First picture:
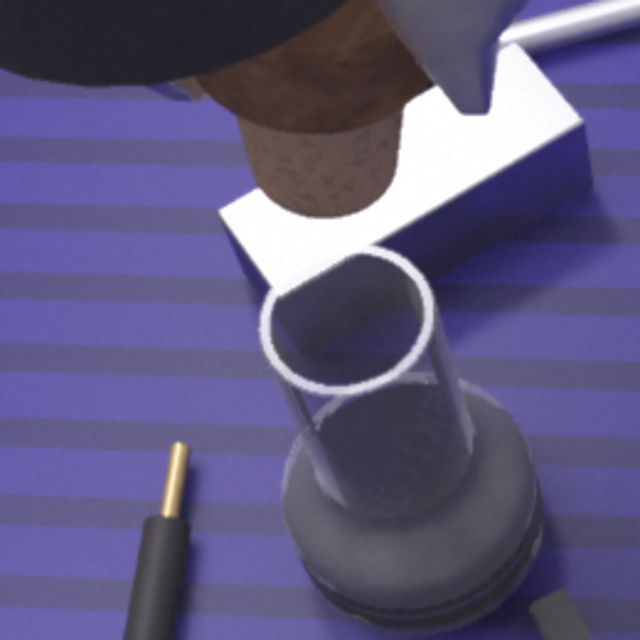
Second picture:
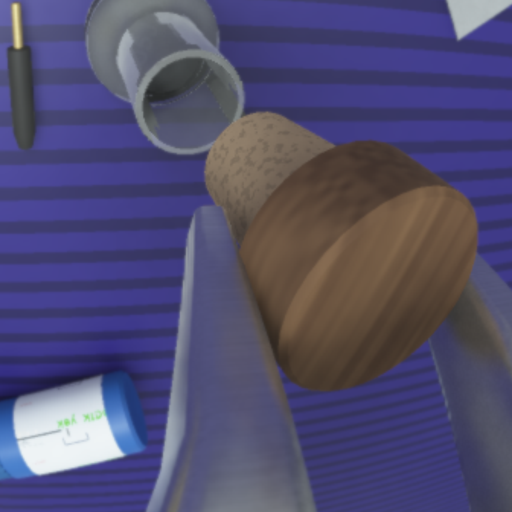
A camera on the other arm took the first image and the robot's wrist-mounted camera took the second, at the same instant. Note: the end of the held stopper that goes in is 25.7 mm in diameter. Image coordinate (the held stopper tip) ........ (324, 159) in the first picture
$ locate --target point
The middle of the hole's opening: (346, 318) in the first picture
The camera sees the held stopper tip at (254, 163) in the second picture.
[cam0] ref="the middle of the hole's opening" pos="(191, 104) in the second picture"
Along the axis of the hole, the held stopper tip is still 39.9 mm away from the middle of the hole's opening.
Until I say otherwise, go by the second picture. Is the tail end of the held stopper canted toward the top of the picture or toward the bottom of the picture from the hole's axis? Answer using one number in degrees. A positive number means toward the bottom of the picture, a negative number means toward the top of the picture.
-1

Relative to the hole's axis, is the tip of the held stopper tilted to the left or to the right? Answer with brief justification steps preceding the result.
Tip at (254, 163)
30 mm back along its center line: (337, 245)
If it were straight, that would be at (311, 253)
The difference has a component of 25.3 px to the right
At about 5.56 px/mm, that's 25.3 / 5.56 = 4.6 mm
Its tail end leans asin(4.6 / 30) = 9° that way, so its tip points to the left
Answer: left

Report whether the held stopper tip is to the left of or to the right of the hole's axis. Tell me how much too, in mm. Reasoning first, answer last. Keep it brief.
Tip at (254, 163), hole at (191, 104)
Gap along the axis ≈ 39.9 mm
Pushed straight in, it lands at (206, 92)
Its miss has a component of 14.7 px to the right
Scale that way ≈ 3.67 px/mm
Offset = 14.7 / 3.67 = 4.0 mm
Answer: 4.0 mm right
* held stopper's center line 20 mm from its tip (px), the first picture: (318, 73)
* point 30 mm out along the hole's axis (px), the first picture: (309, 215)
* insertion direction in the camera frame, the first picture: [0.06, 0.45, 0.89]
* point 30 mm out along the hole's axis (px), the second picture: (221, 156)
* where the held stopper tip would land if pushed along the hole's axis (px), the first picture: (373, 302)

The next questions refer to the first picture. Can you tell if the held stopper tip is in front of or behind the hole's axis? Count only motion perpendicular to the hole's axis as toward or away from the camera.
behind
